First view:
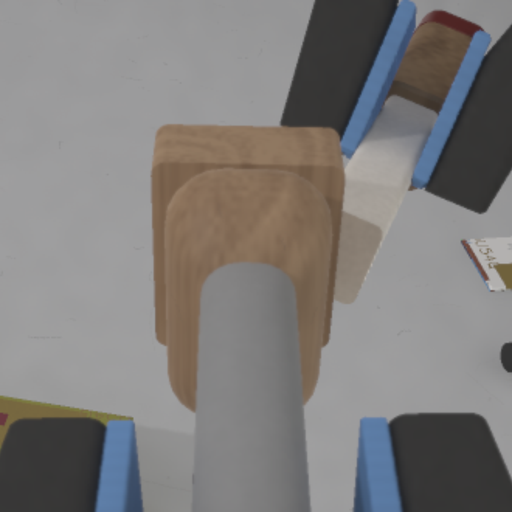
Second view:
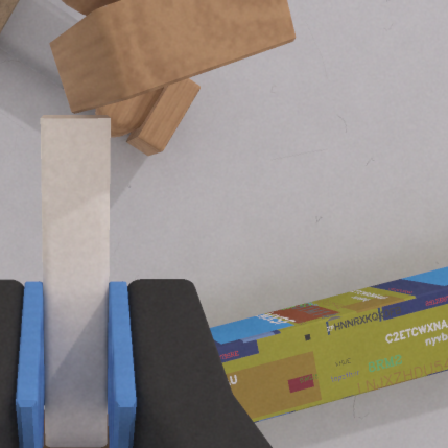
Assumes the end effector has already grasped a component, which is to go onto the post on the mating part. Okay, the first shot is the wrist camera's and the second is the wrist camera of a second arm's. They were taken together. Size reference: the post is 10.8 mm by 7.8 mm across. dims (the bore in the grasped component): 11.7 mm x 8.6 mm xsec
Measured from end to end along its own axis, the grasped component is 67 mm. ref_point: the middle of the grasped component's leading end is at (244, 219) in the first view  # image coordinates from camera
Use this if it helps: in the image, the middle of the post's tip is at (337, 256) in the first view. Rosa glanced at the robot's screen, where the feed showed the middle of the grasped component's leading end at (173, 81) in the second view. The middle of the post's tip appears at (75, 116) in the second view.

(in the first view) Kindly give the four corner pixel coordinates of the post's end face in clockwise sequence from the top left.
(322, 202), (385, 229), (352, 307), (292, 281)

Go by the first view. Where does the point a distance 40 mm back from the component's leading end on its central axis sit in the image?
(247, 460)

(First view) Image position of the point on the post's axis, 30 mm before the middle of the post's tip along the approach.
(265, 390)

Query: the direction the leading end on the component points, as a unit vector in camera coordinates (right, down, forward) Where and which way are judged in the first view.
[0.00, -0.68, 0.74]

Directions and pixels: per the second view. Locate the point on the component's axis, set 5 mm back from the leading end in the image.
(160, 35)

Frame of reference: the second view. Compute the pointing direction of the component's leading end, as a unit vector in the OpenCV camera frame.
[0.32, 0.91, 0.26]

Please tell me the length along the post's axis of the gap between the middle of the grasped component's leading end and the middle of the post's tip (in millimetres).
3.9 mm

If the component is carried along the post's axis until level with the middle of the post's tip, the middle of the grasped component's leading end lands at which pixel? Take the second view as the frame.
(172, 116)

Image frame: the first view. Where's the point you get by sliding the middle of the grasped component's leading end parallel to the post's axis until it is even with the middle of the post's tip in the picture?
(254, 206)

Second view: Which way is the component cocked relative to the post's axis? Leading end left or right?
right

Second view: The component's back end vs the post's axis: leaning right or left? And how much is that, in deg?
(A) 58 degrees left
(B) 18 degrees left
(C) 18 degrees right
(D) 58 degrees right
B

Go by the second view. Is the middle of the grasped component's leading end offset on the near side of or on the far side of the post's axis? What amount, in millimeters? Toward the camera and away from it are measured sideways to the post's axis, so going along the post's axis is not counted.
near side, 0.9 mm

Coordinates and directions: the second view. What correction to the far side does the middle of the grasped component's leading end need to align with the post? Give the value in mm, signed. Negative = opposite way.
0.9

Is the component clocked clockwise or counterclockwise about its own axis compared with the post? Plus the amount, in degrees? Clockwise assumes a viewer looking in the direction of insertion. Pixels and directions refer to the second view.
counterclockwise, 15 degrees
